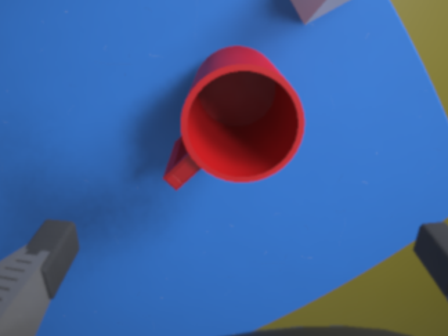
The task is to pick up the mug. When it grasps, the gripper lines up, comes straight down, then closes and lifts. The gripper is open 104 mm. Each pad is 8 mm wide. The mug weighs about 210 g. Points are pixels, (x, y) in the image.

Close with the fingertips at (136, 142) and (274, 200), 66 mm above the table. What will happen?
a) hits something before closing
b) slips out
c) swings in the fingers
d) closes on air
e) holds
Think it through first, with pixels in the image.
Way in: clear.
The fingers overlap it by 25 mm from their tips.
Width at the pads: 12 mm
Once gripped, the pads press on it head-on.
Weight: about 210 g
Center of mass: (232, 107), 47 mm horizontally from the middle of where it's gripped
The pads can hold that.
Answer: e
